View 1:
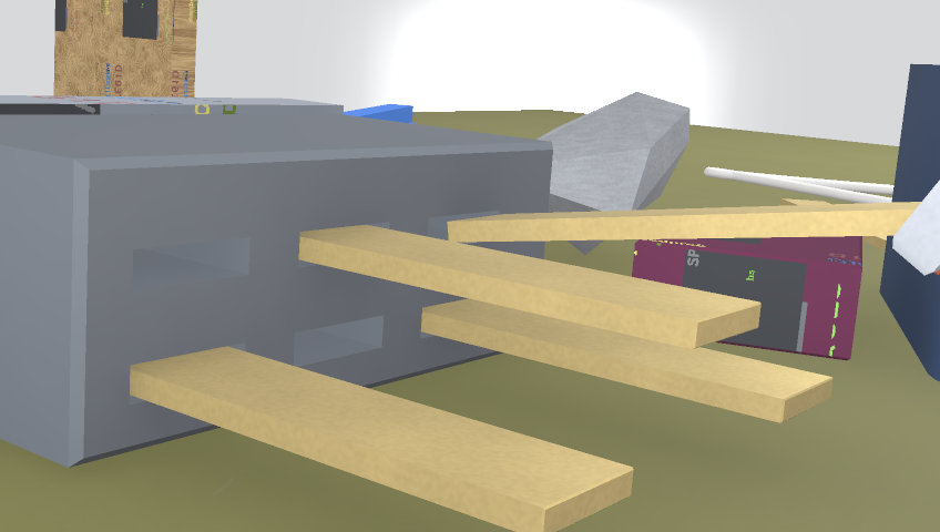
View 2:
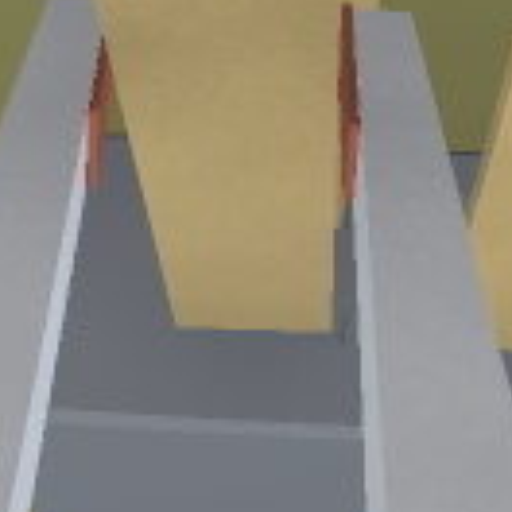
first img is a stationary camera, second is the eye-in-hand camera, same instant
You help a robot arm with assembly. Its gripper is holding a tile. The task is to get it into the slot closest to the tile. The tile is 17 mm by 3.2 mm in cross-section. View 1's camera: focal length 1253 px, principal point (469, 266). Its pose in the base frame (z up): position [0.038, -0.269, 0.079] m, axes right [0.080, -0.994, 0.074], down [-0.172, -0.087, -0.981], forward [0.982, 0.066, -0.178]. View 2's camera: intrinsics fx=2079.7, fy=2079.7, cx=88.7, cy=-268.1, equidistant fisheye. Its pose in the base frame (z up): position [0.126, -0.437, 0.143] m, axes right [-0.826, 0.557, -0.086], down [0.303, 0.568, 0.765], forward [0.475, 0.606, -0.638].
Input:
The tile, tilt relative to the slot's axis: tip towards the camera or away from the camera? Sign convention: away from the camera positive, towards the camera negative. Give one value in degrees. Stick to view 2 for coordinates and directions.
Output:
10

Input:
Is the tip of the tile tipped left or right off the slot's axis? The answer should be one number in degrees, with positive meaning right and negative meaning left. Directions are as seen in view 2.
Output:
3

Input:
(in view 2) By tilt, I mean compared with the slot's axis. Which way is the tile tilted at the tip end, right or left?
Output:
Right

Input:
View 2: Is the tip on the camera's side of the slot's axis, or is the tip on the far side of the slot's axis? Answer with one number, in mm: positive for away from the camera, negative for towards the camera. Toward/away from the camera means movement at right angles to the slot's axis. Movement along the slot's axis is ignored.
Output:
-0.5

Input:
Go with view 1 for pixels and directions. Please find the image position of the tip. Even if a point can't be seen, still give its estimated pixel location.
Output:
(477, 227)

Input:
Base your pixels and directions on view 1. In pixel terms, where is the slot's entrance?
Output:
(464, 229)

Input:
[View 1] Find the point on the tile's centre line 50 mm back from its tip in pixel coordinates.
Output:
(779, 220)

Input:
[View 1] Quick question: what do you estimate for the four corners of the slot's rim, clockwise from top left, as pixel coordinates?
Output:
(428, 217), (499, 210), (497, 239), (426, 249)

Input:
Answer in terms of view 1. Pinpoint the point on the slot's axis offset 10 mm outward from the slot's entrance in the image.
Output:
(515, 238)

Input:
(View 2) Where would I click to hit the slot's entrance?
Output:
(261, 319)

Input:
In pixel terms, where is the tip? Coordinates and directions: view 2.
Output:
(254, 316)

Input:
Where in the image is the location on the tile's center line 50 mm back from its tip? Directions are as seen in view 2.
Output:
(238, 171)

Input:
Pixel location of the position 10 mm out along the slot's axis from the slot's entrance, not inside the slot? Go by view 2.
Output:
(266, 281)

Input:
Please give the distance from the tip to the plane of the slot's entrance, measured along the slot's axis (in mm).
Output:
1.9 mm

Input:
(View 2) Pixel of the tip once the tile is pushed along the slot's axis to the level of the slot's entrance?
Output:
(253, 322)

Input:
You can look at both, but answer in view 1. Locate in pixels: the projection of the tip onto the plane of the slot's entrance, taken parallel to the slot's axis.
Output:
(467, 225)
